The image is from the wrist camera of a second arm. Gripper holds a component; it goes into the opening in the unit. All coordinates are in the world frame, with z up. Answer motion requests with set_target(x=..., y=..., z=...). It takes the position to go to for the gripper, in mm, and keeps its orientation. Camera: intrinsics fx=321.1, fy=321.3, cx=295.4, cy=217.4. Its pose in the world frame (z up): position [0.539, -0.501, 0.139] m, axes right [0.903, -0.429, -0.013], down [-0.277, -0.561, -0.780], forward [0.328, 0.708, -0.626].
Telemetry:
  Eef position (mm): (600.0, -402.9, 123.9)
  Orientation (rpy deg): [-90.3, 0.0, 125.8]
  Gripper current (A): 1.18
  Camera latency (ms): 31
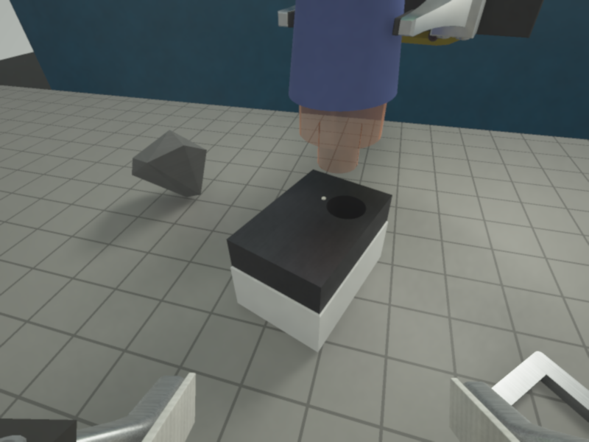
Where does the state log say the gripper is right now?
(600.0, -402.9, 123.9)
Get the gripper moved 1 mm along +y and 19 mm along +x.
set_target(x=619.0, y=-401.9, z=123.9)
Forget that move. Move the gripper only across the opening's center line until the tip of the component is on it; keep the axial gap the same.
set_target(x=603.8, y=-407.2, z=123.9)
